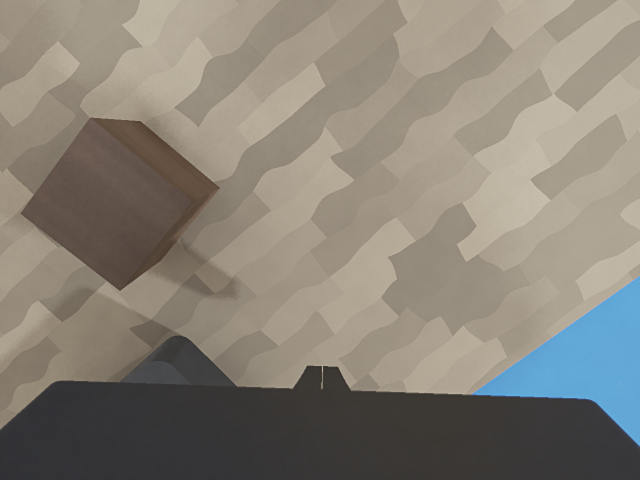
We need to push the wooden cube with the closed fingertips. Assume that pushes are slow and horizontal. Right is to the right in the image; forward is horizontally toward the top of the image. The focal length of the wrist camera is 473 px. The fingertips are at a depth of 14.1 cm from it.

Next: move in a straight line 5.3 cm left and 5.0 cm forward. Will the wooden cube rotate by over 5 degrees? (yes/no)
no

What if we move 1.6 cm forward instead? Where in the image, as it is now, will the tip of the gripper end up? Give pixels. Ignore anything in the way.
(322, 322)
